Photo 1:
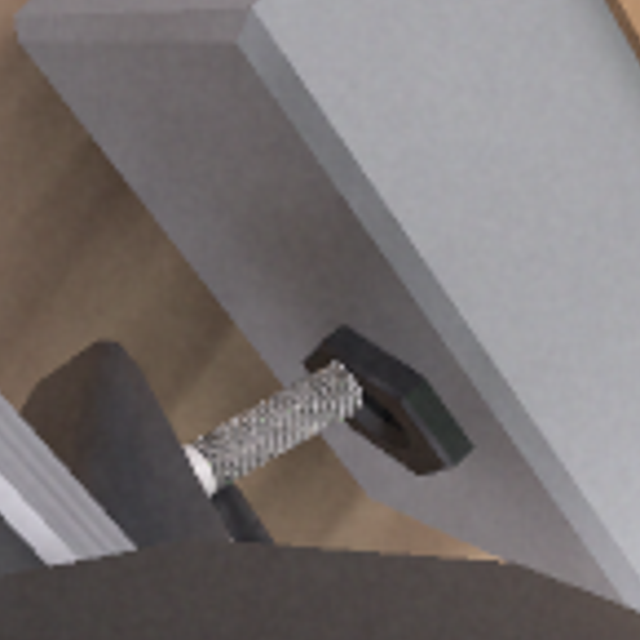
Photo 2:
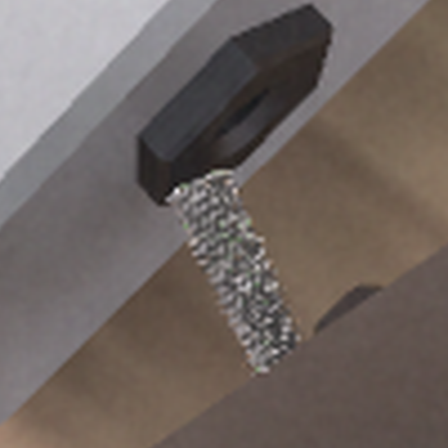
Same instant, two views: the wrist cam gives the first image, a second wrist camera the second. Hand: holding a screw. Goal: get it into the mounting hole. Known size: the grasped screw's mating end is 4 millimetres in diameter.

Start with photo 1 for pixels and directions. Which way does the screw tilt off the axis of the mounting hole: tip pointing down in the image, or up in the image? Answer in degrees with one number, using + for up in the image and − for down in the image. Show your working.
Tip at (345, 385)
10 mm back along its center line: (229, 452)
If it were straight, that would be at (247, 484)
The difference has a component of 35.0 px up in the image
At about 14.22 px/mm, that's 35.0 / 14.22 = 2.5 mm
Its back end leans asin(2.5 / 10) = 14° that way, so its tip points down in the image
Answer: -14
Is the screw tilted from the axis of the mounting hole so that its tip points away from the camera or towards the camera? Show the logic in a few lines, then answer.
If it were straight, the screw would be seen about 74° from end-on
It's seen about 65° from end-on
Its back end leans 74 - 65 = 9° towards the camera, so its tip points away from the camera
Answer: Away
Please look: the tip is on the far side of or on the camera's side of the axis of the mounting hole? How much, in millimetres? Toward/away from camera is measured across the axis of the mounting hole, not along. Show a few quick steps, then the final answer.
Photo 1: tip at (345, 385), mounting hole at (372, 415)
Photo 2: tip at (198, 182), mounting hole at (247, 123)
Let g be the gap along the axis, d the offset away from photo 1's camera, and s the offset downward in photo 1
s ≈ -2.8 mm
In photo 1 it looks -0.3 mm out along the axis: 0.96 g + 0.28 d = -0.3
In photo 2 it looks -4.3 mm across the axis (right is positive): 0.72 d + 0.7 s = -4.3
Solving: g = 0.6 mm, d = -3.2 mm
Answer: 3.2 mm to the camera's side
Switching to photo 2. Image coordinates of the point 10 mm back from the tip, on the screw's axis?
(271, 342)
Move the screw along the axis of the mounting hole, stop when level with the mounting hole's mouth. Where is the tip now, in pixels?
(190, 173)
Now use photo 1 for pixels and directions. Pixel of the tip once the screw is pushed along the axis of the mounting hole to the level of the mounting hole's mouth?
(352, 379)
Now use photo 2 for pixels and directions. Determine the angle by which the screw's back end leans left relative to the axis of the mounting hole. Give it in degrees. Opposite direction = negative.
17
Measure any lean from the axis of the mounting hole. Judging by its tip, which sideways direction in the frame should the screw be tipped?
Left
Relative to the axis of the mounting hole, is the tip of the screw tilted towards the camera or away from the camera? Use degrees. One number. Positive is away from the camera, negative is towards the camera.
-4
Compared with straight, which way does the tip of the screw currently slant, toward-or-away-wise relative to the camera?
Toward the camera
